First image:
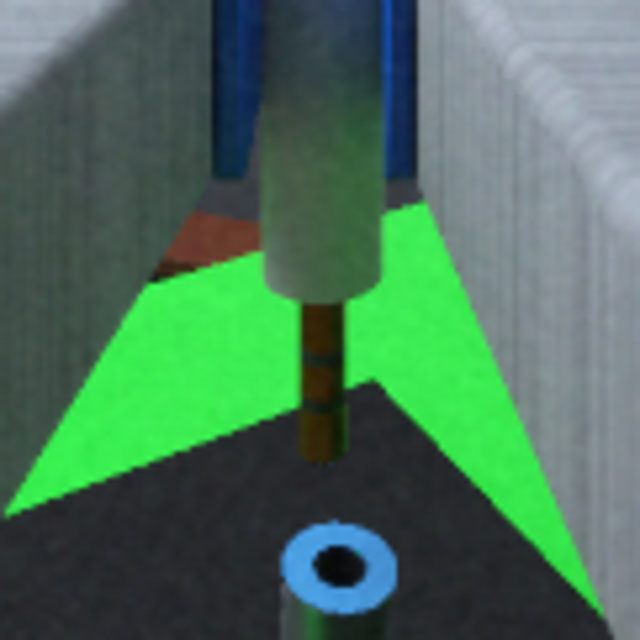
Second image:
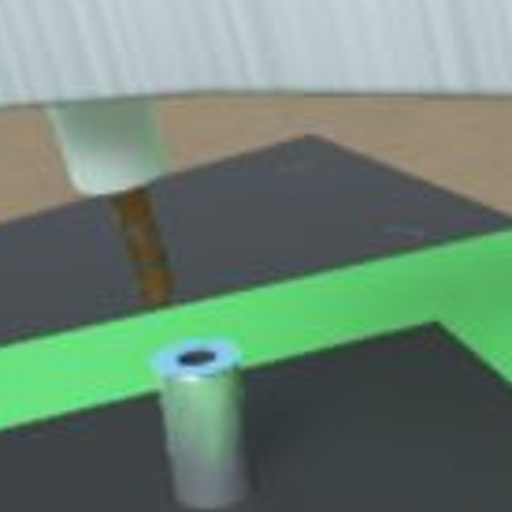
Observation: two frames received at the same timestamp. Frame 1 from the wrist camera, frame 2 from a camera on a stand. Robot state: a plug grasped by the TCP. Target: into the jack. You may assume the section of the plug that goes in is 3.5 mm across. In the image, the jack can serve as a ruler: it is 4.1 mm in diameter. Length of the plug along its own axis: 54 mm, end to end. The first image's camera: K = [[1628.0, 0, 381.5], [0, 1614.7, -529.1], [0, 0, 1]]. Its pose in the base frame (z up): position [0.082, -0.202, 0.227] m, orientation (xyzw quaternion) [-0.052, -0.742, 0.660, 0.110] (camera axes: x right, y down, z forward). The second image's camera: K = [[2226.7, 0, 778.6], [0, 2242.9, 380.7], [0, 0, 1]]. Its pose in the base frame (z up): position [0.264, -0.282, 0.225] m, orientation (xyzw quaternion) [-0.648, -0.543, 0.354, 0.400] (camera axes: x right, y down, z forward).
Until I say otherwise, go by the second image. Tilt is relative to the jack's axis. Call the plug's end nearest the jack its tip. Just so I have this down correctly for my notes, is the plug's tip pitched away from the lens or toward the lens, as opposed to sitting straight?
Away
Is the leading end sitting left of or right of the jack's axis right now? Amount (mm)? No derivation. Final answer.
2.6 mm left
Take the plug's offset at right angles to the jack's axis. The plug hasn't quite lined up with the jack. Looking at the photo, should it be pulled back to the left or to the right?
It should be pulled back to the right.
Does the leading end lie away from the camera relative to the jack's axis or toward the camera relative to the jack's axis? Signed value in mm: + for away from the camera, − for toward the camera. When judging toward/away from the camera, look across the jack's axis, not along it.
-1.2
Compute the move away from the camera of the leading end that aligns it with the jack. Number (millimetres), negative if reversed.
1.2
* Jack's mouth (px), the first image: (339, 567)
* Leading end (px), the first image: (322, 456)
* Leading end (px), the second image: (161, 299)
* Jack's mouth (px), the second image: (196, 358)
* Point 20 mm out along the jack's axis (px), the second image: (168, 172)
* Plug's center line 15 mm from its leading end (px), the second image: (118, 162)
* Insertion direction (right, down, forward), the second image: [0.02, 0.90, 0.43]
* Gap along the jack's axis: 7.4 mm
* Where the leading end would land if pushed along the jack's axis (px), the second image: (171, 366)
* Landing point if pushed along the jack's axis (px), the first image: (313, 544)
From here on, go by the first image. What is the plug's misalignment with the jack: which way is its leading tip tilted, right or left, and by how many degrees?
Right, 6 degrees
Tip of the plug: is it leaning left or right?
Right.
